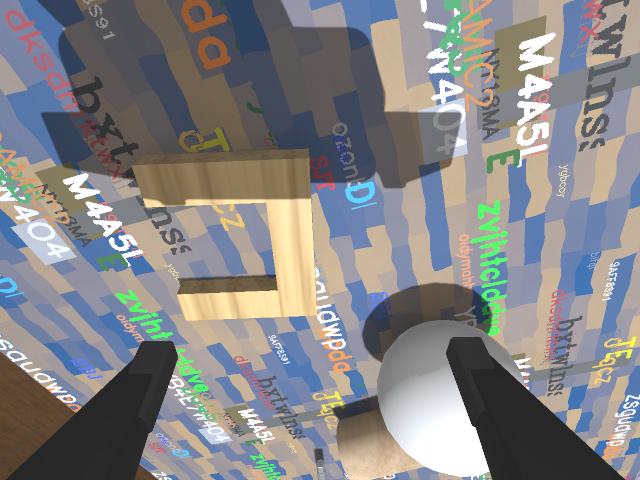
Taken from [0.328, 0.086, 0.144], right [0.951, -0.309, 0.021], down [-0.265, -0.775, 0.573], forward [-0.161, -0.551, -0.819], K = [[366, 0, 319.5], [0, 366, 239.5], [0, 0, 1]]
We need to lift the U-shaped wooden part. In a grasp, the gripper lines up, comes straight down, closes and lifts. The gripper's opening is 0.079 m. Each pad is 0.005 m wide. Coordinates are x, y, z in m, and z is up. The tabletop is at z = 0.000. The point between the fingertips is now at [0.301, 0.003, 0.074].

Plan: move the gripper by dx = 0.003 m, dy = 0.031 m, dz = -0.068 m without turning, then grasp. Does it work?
No
